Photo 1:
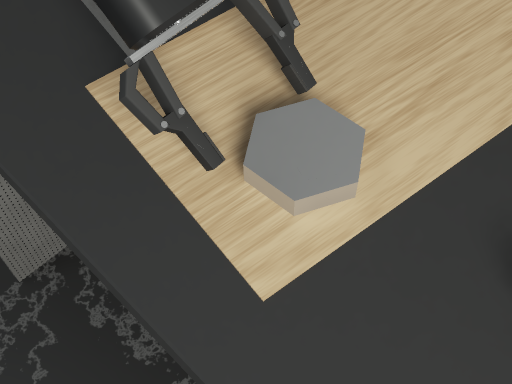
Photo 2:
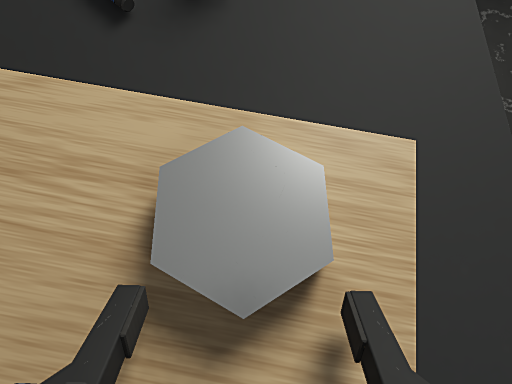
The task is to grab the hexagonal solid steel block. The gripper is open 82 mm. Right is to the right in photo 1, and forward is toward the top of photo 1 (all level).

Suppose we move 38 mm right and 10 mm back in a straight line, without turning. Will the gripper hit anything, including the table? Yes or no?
Yes
